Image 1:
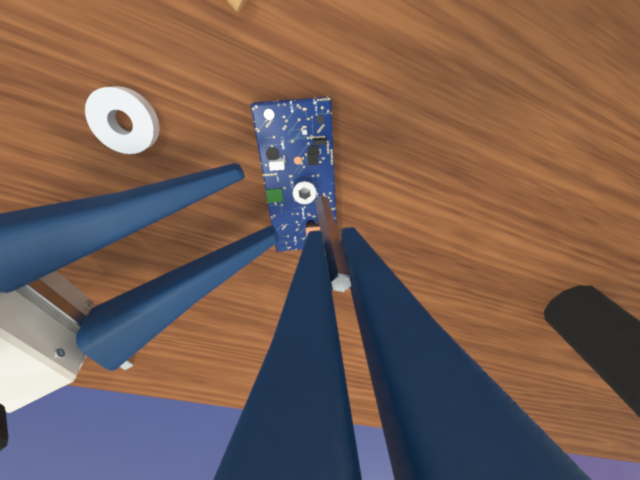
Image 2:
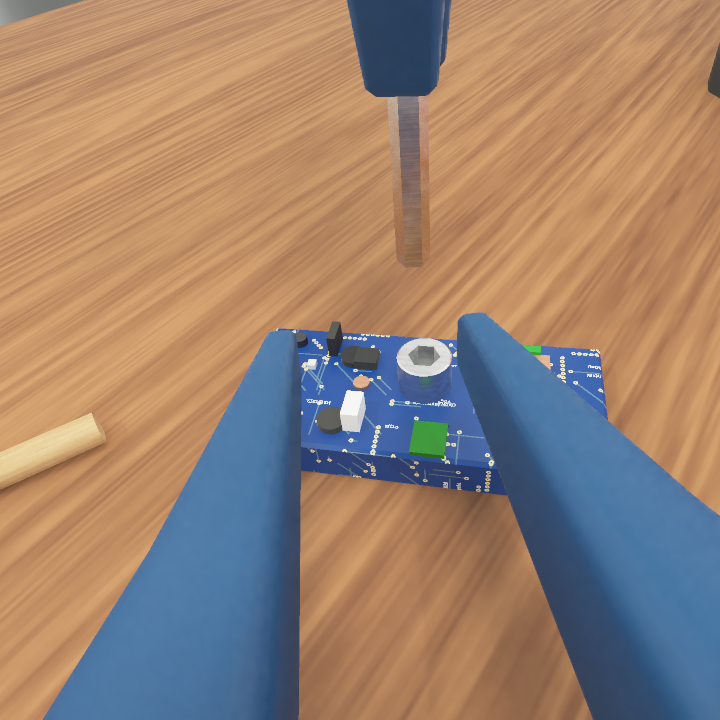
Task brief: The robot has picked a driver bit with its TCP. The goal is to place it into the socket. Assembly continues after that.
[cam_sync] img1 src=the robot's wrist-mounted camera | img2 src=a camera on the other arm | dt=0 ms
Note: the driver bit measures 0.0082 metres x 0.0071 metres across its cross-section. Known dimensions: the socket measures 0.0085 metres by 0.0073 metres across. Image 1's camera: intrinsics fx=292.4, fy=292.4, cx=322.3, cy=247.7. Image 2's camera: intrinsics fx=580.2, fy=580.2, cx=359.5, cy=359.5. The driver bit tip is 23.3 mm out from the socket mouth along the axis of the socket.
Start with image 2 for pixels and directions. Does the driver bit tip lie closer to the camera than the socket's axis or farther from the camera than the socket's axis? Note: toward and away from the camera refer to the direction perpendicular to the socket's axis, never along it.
Farther
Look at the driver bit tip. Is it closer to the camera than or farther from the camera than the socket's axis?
Farther
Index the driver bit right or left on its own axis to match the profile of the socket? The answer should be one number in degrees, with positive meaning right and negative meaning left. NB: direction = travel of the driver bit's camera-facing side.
-10
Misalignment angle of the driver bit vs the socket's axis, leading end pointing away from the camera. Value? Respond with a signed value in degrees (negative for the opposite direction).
-1
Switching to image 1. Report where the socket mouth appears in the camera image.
(304, 193)
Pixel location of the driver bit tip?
(322, 201)
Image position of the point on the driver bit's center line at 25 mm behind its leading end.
(327, 223)
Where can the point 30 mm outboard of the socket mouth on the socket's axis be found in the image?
(305, 214)
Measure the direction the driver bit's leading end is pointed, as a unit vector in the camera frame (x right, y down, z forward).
[-0.09, -0.52, 0.85]
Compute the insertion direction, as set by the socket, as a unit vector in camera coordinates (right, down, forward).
[-0.08, -0.52, 0.85]
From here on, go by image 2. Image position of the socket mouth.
(424, 355)
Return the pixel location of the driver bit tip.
(413, 260)
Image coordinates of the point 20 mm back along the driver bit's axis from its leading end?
(410, 184)
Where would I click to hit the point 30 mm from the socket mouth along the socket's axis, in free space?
(421, 259)
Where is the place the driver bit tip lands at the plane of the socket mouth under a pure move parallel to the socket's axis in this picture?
(416, 331)
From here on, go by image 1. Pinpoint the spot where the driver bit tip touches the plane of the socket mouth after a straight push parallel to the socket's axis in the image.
(319, 186)
